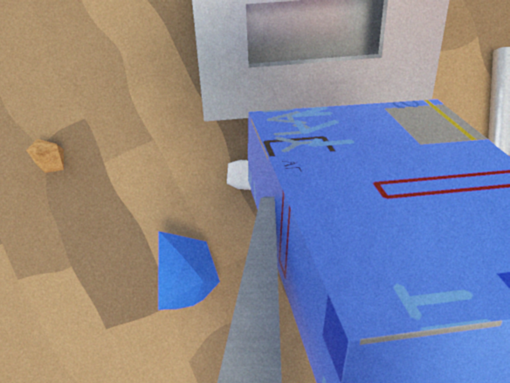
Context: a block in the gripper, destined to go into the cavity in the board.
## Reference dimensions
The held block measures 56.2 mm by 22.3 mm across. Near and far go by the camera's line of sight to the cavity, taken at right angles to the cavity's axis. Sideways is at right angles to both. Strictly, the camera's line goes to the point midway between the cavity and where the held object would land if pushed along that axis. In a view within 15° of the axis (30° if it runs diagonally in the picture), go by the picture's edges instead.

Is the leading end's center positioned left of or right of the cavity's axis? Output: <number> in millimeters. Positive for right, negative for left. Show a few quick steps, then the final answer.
Leading end at (340, 140), cavity at (316, 31)
Gap along the axis ≈ 91.7 mm
Pushed straight in, it lands at (292, 46)
Its miss has a component of 28.3 px left
Scale that way ≈ 2.33 px/mm
Offset = 28.3 / 2.33 = 12.1 mm
Answer: -12.1

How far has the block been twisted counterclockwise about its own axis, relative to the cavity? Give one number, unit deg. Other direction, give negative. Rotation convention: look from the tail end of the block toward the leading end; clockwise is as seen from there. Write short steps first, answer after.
Across its leading end, its midline runs from (248, 147) to (429, 133)
Matched to the cavity, that would run from (248, 151) to (429, 129)
So it's rolled about 3° clockwise
Answer: -3

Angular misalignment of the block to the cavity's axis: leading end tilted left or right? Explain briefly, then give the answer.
Leading end at (340, 140)
50 mm back along its center line: (416, 244)
If it were straight, that would be at (395, 246)
The difference has a component of 18.5 px right
At about 4.77 px/mm, that's 18.5 / 4.77 = 3.9 mm
Its tail end leans asin(3.9 / 50) = 4° that way, so its leading end points left
Answer: Left
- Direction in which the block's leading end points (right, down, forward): [-0.16, -0.55, 0.82]
